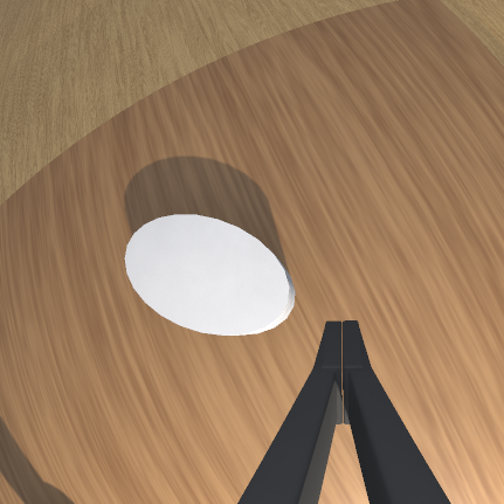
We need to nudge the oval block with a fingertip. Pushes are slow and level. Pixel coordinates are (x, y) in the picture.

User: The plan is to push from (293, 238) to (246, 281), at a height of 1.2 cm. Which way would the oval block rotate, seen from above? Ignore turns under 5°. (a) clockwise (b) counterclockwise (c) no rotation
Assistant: a
